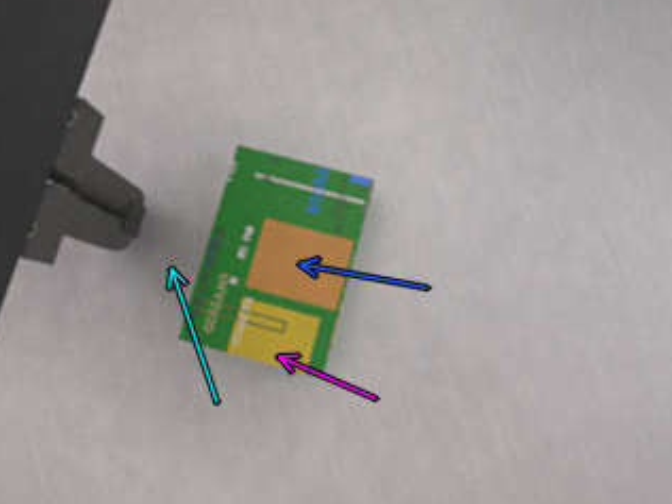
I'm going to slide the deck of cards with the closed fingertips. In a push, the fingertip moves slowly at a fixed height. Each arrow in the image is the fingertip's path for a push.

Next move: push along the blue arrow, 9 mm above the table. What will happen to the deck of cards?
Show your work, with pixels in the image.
The push goes from (427, 288) to (300, 264).
In the image, it goes mostly left.
The center of mass is at (280, 260).
The push's line passes through the center of mass.
Pushing left, through the center of mass, slides it with almost no turn.
Answer: It slides along with almost no turn.
